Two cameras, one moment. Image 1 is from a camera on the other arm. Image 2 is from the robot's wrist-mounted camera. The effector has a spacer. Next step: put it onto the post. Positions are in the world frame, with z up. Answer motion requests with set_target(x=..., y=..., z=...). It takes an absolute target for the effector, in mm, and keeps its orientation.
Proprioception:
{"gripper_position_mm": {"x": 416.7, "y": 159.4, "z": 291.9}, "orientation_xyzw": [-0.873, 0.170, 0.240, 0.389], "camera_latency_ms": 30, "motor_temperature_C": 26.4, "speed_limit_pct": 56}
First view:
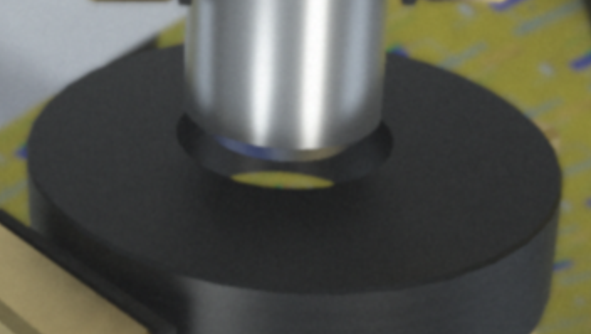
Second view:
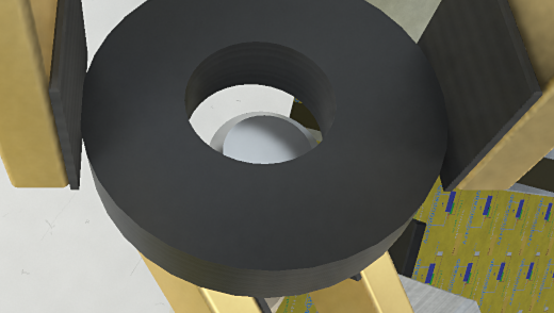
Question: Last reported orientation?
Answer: [-0.873, 0.170, 0.240, 0.389]
